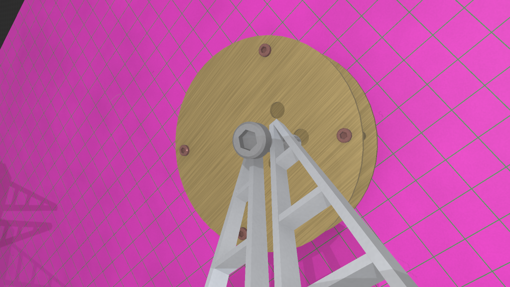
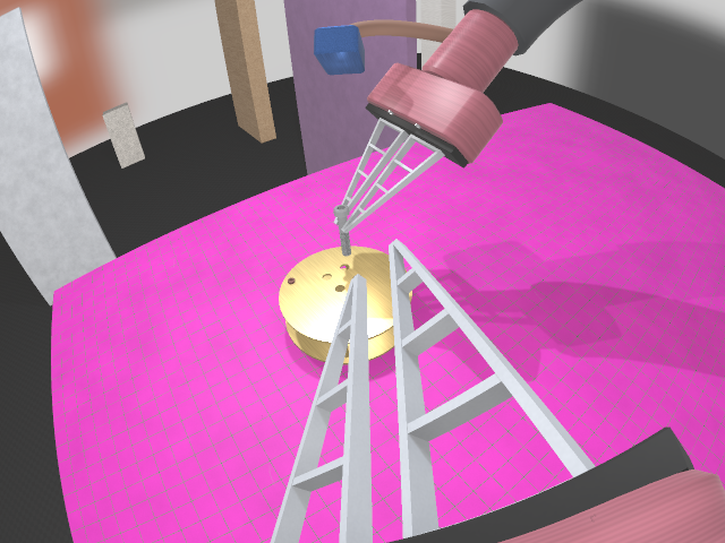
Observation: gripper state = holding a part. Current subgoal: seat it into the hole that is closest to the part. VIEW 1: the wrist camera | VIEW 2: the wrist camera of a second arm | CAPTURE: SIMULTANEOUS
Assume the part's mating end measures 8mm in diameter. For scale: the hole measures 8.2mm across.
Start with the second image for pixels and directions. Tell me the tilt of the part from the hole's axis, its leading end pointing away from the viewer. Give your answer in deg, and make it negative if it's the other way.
-6
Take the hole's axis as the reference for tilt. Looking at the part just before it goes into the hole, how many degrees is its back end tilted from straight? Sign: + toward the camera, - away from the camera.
-6°
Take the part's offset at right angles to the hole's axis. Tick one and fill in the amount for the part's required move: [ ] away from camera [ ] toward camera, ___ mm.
Toward camera, 1.7 mm
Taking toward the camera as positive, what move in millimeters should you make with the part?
1.7 mm
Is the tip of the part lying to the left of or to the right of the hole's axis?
right
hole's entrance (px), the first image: (300, 137)
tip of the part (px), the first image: (293, 143)
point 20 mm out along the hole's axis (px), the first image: (281, 137)
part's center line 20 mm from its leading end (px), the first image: (275, 142)
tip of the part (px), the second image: (346, 253)
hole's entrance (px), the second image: (344, 267)
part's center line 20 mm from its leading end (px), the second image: (344, 233)
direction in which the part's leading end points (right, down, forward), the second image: [0.08, 0.80, 0.60]
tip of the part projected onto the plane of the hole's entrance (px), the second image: (348, 265)
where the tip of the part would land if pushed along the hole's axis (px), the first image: (305, 143)
